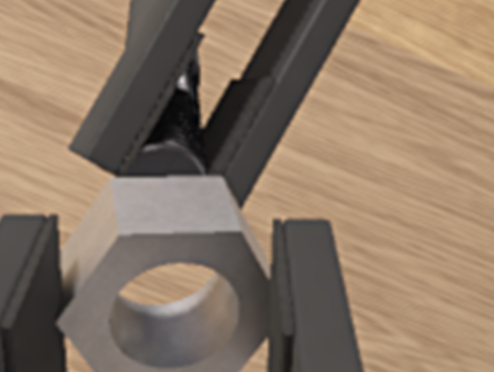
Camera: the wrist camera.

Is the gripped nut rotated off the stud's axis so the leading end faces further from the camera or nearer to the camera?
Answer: Nearer
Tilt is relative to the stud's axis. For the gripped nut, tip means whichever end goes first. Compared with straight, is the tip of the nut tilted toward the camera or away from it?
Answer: The tip is tilted 5.2° toward the camera.
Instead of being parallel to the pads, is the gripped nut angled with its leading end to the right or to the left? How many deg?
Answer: 11.4 degrees left
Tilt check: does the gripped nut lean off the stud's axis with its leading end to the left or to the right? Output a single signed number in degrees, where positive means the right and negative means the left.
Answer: -7.4
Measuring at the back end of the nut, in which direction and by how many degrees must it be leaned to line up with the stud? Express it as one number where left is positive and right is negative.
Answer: +7.4°
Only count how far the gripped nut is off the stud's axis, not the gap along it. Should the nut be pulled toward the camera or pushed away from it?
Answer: pushed
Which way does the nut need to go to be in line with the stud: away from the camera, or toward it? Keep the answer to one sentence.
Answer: It needs to go away from the camera.
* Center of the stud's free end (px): (161, 188)
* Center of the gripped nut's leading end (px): (160, 256)
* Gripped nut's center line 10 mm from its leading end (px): (170, 300)
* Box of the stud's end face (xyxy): [117, 148, 204, 227]
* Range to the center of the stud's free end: 15.7 cm
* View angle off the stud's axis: 25.4 degrees
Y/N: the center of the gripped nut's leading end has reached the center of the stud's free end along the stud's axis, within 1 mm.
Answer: No
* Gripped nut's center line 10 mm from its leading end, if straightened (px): (160, 295)
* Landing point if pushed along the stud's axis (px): (160, 174)
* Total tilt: 9.0 degrees
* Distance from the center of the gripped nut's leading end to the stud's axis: 3 mm
